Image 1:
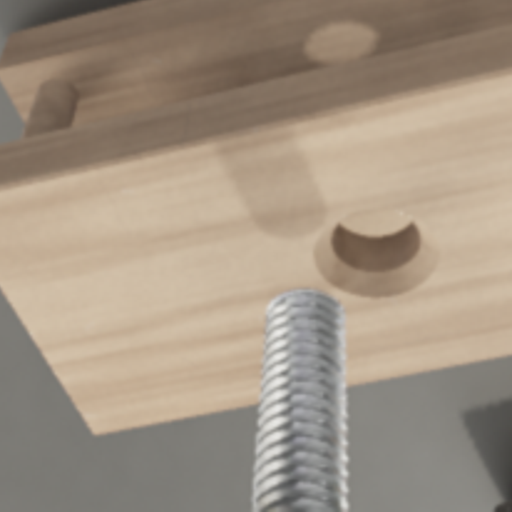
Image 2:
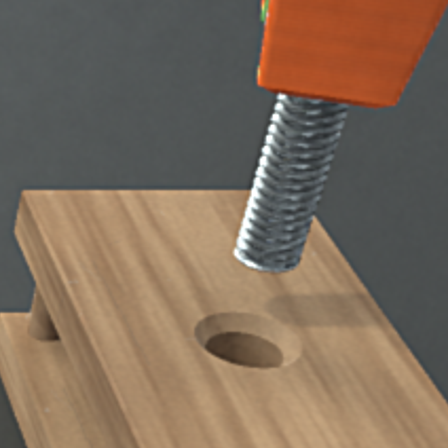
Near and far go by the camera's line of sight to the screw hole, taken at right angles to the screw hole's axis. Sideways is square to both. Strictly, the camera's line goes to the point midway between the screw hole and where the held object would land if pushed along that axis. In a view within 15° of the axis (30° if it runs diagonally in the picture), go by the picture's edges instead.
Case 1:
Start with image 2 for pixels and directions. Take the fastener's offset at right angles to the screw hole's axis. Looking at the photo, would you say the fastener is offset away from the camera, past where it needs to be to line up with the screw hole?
Yes

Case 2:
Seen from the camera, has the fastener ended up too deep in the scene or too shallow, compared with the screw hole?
Too deep

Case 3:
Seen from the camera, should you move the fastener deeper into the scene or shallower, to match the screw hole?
Shallower
